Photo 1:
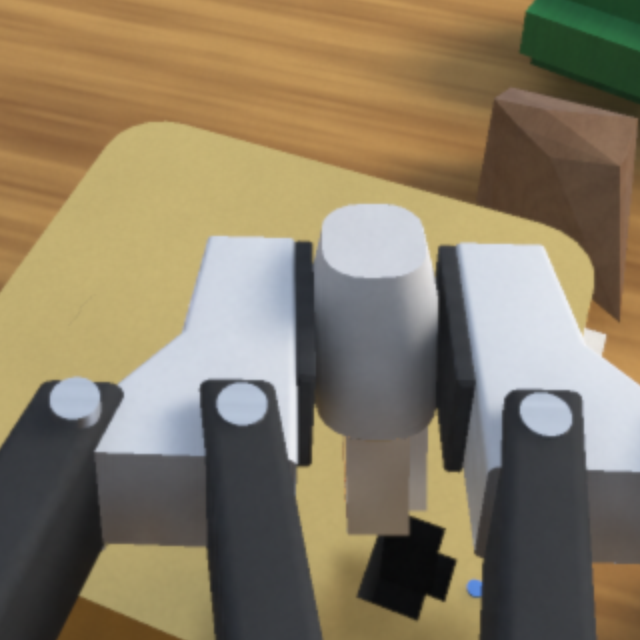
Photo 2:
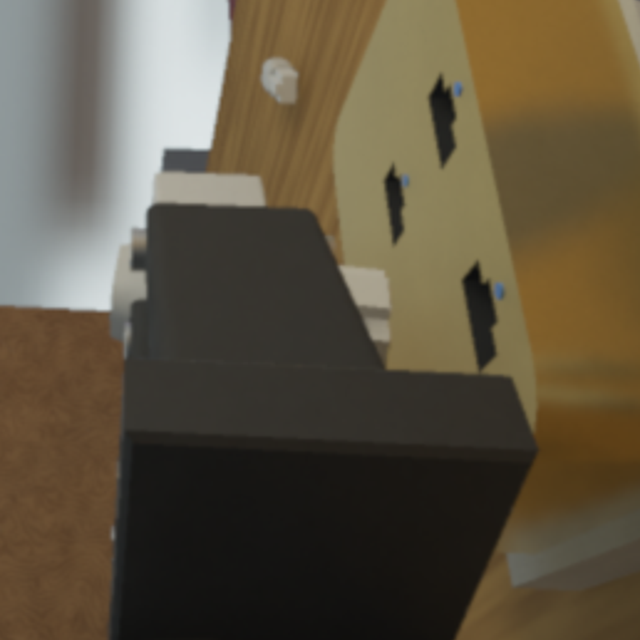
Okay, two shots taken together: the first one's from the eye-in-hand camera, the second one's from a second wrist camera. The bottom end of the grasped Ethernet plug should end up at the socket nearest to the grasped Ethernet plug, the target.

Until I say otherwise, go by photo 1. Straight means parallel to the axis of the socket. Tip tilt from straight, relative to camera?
8° toward the camera.
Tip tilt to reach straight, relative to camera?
8° away from the camera.
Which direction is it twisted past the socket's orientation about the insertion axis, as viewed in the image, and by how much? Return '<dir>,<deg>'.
counterclockwise,20
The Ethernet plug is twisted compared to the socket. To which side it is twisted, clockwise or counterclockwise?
Counterclockwise
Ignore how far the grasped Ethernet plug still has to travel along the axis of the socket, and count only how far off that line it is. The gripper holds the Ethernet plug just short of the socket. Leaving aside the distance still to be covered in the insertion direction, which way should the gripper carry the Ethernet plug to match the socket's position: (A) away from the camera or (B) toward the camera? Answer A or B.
B
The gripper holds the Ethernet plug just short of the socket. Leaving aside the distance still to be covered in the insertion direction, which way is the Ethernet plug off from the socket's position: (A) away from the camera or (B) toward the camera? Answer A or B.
A
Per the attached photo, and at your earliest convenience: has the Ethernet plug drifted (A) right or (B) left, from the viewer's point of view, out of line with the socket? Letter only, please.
B
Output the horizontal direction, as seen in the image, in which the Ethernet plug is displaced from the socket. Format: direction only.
left
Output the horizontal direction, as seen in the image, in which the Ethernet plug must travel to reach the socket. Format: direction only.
right
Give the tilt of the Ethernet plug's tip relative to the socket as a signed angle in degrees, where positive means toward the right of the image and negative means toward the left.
+4°
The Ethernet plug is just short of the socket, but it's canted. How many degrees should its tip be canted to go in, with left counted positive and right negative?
+4°
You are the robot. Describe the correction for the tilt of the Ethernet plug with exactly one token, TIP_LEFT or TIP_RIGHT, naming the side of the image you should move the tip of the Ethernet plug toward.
TIP_LEFT
